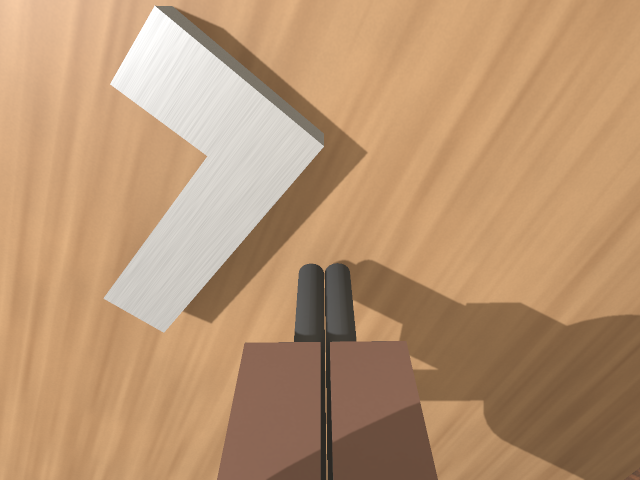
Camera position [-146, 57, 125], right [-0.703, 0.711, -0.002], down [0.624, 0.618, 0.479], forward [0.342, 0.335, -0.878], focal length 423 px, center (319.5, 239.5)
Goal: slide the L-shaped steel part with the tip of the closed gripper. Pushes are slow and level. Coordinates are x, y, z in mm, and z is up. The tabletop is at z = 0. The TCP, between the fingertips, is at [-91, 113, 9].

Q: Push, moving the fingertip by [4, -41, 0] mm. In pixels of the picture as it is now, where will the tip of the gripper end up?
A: [219, 204]

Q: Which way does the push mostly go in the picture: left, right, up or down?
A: left

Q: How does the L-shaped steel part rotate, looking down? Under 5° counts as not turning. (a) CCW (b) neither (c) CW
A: b

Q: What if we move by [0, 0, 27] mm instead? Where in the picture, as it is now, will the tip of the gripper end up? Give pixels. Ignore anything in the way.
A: [325, 331]
